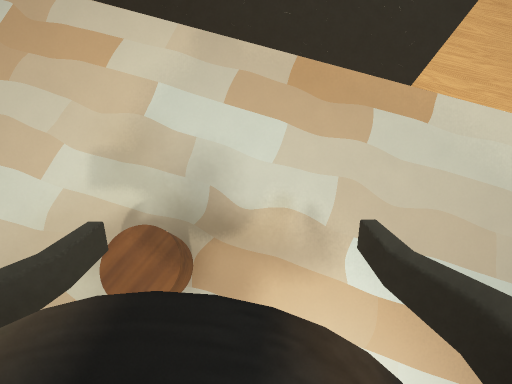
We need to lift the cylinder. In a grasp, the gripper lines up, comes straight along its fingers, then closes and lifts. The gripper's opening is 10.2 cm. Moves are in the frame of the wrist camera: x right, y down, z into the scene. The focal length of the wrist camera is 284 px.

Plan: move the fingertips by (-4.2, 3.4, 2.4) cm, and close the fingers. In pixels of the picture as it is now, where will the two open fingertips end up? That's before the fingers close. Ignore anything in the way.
(47, 297) and (255, 295)

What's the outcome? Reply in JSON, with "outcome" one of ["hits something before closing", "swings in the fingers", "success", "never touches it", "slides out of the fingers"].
{"outcome": "slides out of the fingers"}
